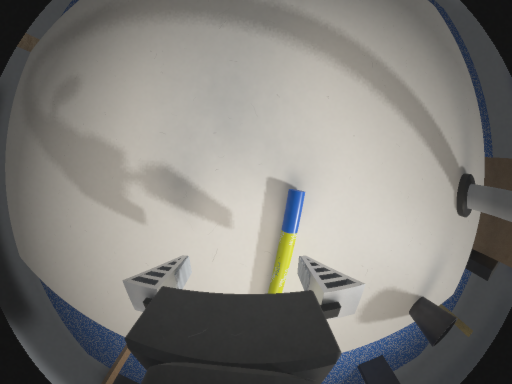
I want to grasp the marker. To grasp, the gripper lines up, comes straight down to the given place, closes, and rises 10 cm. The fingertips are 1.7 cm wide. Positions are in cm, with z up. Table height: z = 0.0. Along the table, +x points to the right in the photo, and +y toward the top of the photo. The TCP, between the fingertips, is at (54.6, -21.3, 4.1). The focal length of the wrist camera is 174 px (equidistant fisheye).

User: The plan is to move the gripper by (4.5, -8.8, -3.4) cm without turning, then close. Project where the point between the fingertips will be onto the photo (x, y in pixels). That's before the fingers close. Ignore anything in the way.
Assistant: (283, 308)

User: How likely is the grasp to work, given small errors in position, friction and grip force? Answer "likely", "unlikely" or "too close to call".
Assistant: unlikely

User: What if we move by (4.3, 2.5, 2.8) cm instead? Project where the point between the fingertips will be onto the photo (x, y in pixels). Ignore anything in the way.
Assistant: (306, 254)
